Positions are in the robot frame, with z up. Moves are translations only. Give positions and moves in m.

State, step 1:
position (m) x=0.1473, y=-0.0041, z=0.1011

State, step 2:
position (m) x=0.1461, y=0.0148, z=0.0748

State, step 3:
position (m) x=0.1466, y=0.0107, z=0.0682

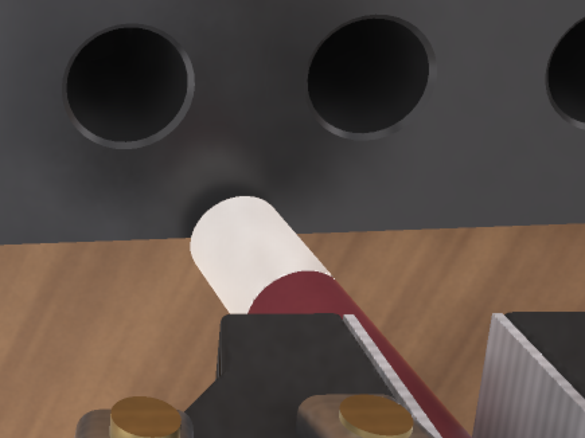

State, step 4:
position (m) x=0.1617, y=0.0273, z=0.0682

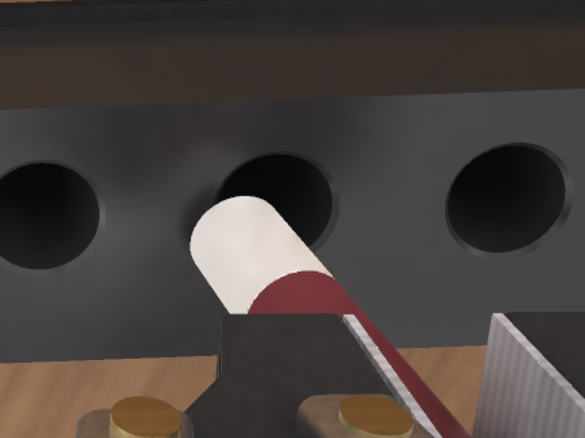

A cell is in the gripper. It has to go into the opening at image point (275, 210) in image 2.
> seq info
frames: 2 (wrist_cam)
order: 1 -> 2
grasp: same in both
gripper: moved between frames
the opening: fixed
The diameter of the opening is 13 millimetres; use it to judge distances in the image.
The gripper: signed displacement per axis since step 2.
x=0.0156, y=0.0125, z=-0.0066

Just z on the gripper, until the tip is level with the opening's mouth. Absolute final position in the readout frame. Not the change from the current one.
x=0.1617, y=0.0273, z=0.0672

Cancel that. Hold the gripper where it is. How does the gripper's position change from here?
x=0.0000, y=0.0000, z=0.0000
